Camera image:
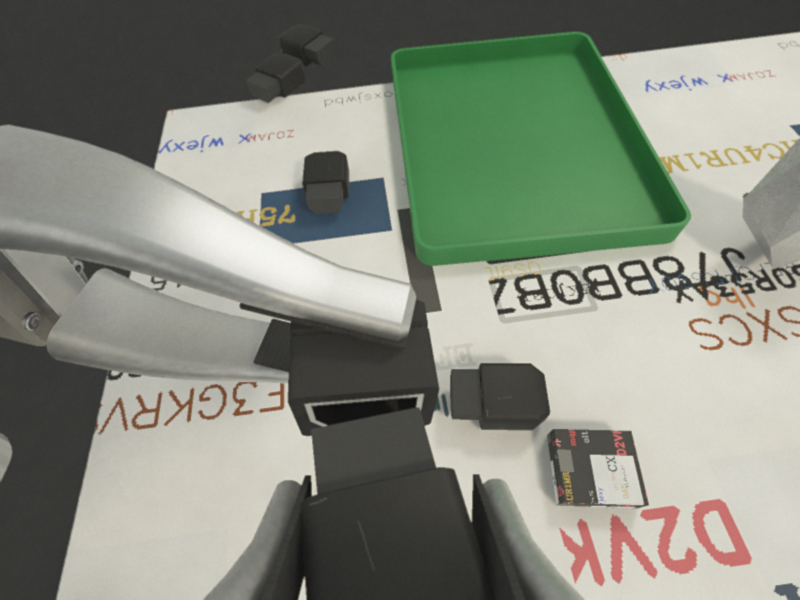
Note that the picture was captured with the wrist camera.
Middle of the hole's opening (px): (365, 413)
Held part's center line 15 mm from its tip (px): (381, 502)
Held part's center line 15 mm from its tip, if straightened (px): (372, 506)
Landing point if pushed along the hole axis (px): (366, 409)
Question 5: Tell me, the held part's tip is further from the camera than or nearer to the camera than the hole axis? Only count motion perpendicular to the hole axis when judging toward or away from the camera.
Nearer
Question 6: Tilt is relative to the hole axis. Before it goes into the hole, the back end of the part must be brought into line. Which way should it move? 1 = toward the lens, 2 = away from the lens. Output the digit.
2
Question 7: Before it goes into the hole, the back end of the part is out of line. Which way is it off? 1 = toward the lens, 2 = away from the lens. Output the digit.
1
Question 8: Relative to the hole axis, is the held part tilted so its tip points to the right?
No
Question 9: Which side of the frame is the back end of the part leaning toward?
Right
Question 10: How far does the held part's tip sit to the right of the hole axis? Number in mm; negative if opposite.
+0.2
